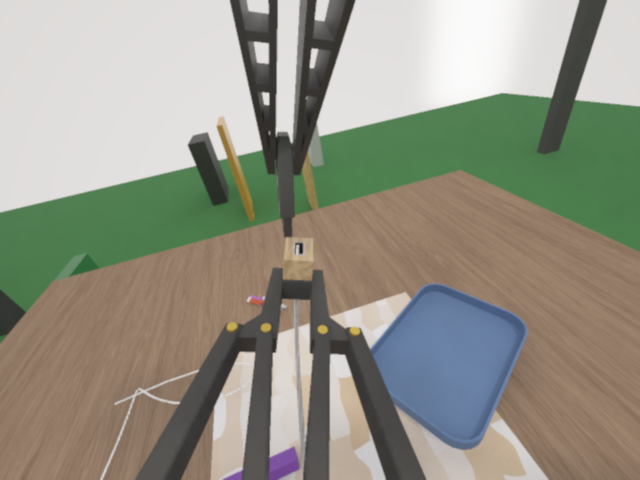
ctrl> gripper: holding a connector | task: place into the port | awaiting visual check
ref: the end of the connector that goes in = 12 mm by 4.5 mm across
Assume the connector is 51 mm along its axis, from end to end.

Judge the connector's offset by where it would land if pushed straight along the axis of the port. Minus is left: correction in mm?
6.8 mm
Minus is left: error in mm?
-6.8 mm
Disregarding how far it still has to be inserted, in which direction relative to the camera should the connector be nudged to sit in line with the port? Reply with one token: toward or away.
toward
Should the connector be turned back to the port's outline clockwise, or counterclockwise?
clockwise
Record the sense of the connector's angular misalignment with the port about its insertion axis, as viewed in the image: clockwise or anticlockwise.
anticlockwise
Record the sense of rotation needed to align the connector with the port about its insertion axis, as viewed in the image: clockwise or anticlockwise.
clockwise
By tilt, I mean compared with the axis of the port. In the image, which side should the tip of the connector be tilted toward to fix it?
Left
